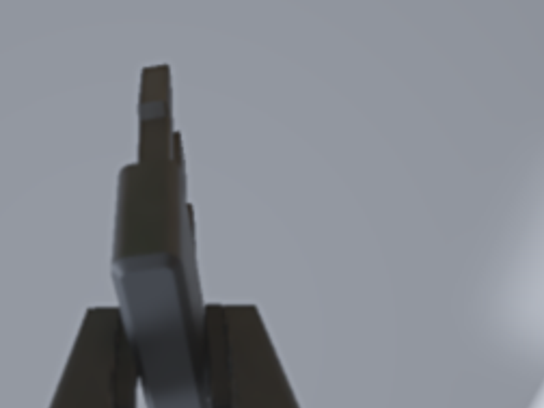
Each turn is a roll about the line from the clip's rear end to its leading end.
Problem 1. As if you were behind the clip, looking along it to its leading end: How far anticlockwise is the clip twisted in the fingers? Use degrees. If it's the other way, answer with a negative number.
8.2
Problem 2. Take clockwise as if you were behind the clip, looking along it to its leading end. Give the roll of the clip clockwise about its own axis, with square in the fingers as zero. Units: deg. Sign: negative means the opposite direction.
-8.2
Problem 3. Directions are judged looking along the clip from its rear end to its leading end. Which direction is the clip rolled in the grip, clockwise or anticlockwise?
anticlockwise
